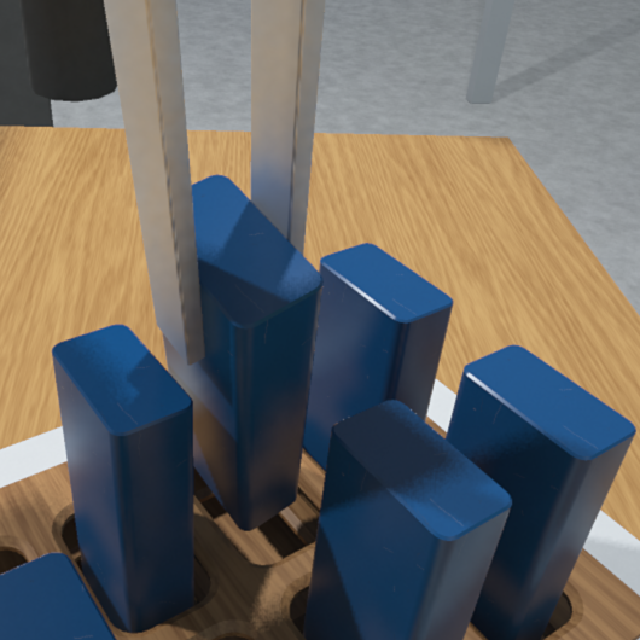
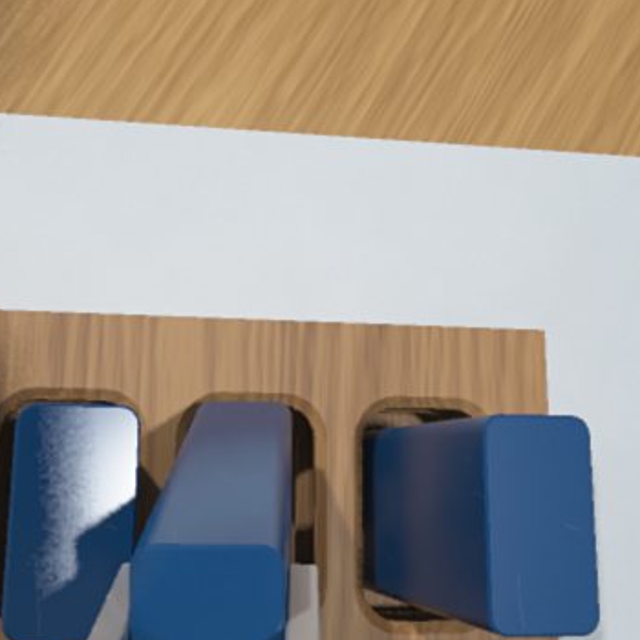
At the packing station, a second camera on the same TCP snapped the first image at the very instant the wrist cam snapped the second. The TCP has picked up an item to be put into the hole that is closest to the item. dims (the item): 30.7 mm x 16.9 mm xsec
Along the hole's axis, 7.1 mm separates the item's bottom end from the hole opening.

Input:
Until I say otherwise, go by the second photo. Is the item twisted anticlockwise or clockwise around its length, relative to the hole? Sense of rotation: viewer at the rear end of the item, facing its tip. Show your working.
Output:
Across its tip, its midline runs from (198,488) to (288,488)
Matched to the hole, that would run from (198,486) to (288,490)
So it's rolled about 2° anticlockwise
Answer: Anticlockwise
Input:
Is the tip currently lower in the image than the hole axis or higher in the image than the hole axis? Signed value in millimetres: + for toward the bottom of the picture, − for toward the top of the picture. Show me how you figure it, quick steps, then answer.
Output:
Tip at (243,488), hole at (251,511)
Gap along the axis ≈ 7.1 mm
Pushed straight in, it lands at (237,488)
Its miss has a component of 23.3 px toward the top of the picture
Scale that way ≈ 5.77 px/mm
Offset = 23.3 / 5.77 = 4.0 mm
Answer: -4.0
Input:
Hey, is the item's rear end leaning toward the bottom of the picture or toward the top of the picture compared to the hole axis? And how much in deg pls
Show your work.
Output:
Tip at (243,488)
50 mm back along its center line: (225,584)
If it were straight, that would be at (303,492)
The difference has a component of 92.4 px toward the bottom of the picture
At about 7.77 px/mm, that's 92.4 / 7.77 = 11.9 mm
Its rear end leans asin(11.9 / 50) = 14° that way, so its tip points toward the top of the picture
Answer: Down, 14 deg
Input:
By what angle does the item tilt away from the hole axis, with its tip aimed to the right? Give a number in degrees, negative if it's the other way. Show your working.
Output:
Tip at (243,488)
50 mm back along its center line: (225,584)
If it were straight, that would be at (303,492)
The difference has a component of 74.0 px to the left
At about 7.26 px/mm, that's 74.0 / 7.26 = 10.2 mm
Its rear end leans asin(10.2 / 50) = 12° that way, so its tip points to the right
Answer: 12
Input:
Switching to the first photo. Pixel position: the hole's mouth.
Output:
(253,494)
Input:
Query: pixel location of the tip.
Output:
(237,468)
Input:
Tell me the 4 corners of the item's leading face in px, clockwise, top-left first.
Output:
(177,440), (230,409), (299,497), (244,534)
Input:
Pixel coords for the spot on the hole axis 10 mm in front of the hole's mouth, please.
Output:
(255,466)
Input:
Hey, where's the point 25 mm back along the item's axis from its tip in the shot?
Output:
(235,419)
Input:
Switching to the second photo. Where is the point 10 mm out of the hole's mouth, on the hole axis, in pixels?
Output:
(260,512)
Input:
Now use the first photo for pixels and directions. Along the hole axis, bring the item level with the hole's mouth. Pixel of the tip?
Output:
(236,488)
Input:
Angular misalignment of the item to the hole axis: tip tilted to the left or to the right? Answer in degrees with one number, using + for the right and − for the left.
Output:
1
